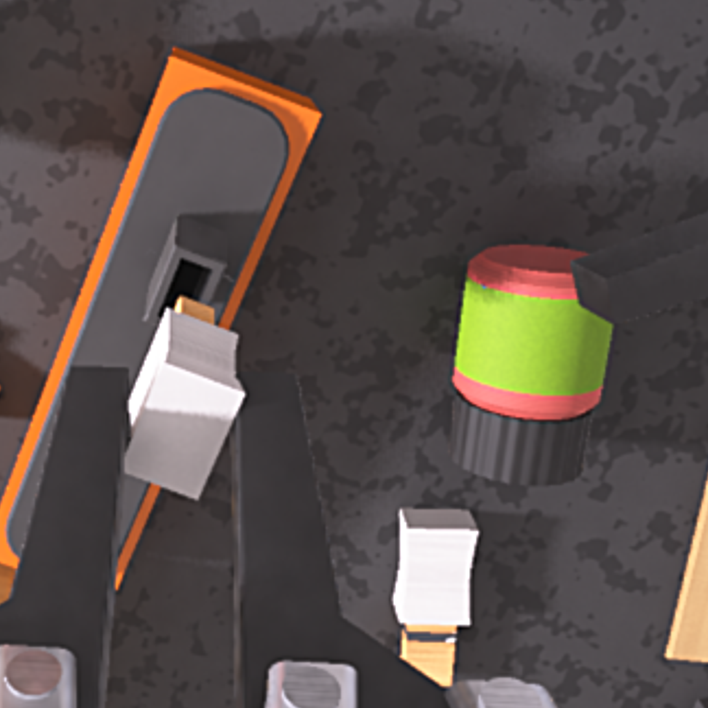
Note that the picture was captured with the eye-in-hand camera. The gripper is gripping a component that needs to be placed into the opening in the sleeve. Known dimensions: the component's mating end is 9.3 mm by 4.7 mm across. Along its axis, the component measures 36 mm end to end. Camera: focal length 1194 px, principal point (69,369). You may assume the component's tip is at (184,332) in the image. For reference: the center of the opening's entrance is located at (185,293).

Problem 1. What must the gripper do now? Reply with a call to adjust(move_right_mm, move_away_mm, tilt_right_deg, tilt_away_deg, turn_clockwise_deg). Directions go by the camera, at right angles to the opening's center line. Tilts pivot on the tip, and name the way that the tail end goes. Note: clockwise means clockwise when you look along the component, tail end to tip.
adjust(-0.2, 0.2, 0, 0, 0)
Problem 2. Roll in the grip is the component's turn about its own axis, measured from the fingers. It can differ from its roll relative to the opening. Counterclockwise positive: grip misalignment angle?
-20°
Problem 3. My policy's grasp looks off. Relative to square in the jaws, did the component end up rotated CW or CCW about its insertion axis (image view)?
CW
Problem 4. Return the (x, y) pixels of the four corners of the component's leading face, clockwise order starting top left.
(180,296), (212,308), (187,366), (156,355)
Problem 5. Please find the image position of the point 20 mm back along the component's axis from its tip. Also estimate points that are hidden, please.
(182,381)
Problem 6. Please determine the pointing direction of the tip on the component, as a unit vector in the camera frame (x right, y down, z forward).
[0.10, -0.33, 0.94]
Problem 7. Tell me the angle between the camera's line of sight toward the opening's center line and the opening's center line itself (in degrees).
15
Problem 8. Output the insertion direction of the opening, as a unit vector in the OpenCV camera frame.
[0.11, -0.32, 0.94]
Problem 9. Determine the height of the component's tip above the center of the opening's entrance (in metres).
0.0206
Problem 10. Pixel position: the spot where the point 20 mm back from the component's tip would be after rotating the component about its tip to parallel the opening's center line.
(181,381)
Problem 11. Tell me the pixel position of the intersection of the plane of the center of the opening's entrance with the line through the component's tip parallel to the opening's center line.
(186,292)
